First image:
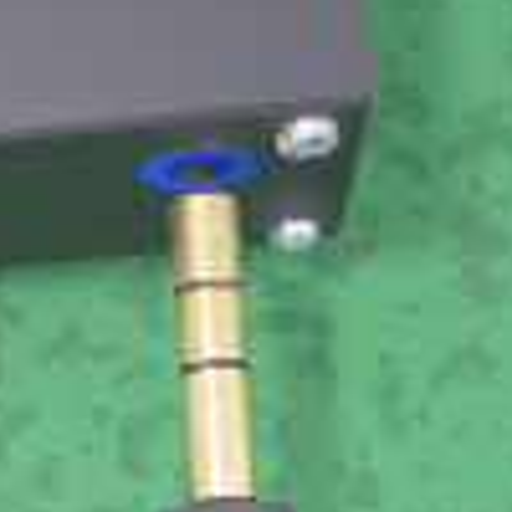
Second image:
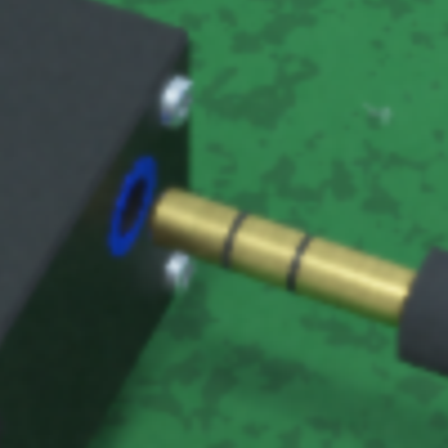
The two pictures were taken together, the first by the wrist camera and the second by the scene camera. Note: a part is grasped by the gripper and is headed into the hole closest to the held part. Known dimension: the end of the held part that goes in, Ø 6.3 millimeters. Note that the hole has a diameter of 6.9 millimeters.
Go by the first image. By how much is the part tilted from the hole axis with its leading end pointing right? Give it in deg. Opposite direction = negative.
0.0
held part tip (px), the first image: [202, 195]
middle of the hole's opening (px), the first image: [199, 168]
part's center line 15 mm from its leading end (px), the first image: [213, 350]
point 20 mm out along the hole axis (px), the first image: [213, 374]
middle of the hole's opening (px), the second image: [132, 206]
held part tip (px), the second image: [155, 213]
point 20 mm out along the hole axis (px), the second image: [305, 266]
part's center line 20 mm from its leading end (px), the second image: [329, 273]
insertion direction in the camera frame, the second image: [-0.92, -0.27, 0.27]
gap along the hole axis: 3 mm
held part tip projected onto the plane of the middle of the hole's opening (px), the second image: [133, 205]
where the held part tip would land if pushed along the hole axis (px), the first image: [200, 168]
